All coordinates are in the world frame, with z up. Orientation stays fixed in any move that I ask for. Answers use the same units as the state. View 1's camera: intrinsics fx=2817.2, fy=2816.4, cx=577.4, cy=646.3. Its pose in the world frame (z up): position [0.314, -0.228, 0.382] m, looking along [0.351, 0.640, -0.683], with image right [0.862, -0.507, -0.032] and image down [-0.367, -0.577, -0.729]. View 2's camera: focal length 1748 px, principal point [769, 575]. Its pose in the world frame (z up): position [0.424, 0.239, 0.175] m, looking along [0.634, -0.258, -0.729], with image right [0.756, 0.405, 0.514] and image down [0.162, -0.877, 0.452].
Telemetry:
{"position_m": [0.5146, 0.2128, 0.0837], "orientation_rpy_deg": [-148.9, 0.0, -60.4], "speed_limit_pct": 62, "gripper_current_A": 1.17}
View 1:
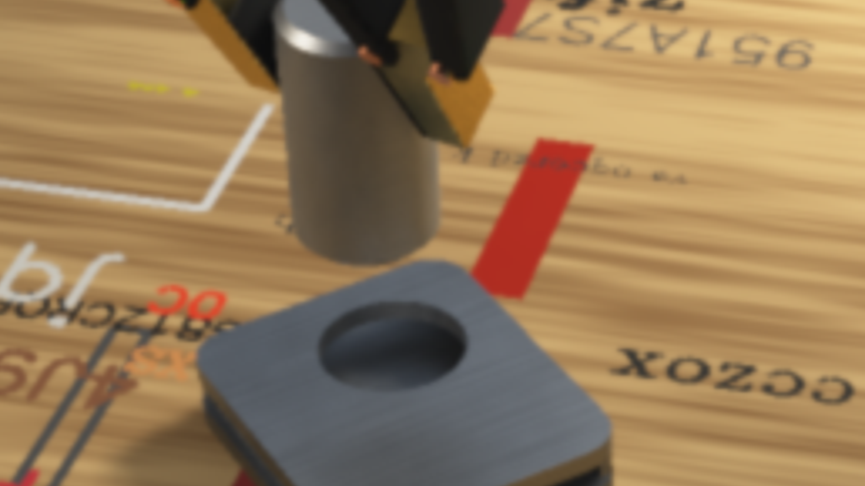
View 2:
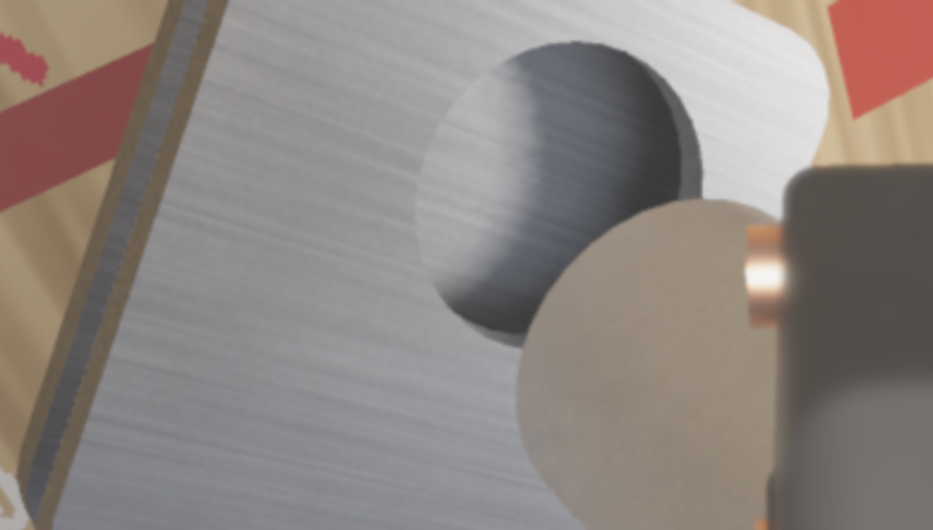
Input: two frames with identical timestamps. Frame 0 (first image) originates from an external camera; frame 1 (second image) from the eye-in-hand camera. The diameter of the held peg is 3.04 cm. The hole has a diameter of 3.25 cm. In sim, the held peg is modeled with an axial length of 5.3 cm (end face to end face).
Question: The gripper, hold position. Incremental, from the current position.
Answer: [0.0000, 0.0000, 0.0000]
